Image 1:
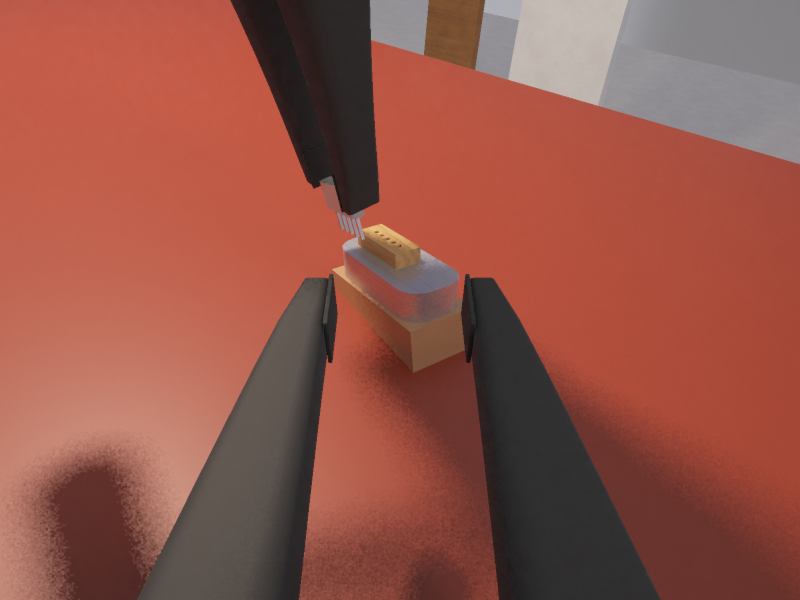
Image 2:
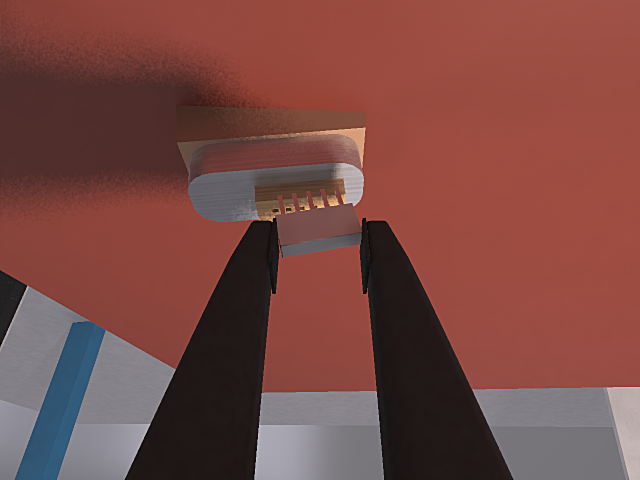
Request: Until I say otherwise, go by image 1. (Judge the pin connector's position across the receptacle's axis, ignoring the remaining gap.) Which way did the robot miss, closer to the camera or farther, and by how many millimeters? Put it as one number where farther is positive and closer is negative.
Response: -6.4 mm

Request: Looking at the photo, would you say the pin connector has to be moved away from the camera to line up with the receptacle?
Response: Yes

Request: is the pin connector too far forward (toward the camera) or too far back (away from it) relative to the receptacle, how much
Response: too far forward, 6.4 mm

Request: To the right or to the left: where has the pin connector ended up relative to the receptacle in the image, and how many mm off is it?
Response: To the left, 16.9 mm

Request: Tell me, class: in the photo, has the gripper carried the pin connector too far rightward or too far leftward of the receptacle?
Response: It has carried it too far leftward.

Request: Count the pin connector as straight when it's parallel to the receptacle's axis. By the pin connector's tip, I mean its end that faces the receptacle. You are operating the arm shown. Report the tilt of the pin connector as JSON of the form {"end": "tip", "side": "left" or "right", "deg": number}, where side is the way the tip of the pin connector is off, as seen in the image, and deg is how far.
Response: {"end": "tip", "side": "right", "deg": 11}

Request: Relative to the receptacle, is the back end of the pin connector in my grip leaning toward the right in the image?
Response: No

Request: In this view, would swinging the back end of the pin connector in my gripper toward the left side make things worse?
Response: Yes
